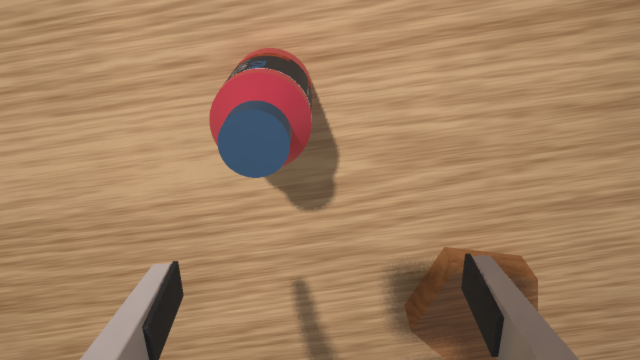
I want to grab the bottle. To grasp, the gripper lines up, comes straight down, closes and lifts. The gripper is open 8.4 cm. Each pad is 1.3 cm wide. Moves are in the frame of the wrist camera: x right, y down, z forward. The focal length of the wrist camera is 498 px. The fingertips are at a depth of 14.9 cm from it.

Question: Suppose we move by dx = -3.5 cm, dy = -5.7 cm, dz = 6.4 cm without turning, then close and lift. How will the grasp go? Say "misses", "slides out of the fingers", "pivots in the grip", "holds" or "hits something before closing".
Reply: holds

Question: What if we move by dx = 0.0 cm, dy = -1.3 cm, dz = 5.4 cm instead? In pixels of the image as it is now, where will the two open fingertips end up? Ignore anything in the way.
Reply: (218, 219) and (424, 214)

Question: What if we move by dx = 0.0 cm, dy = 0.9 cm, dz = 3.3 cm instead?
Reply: (206, 286) and (436, 280)
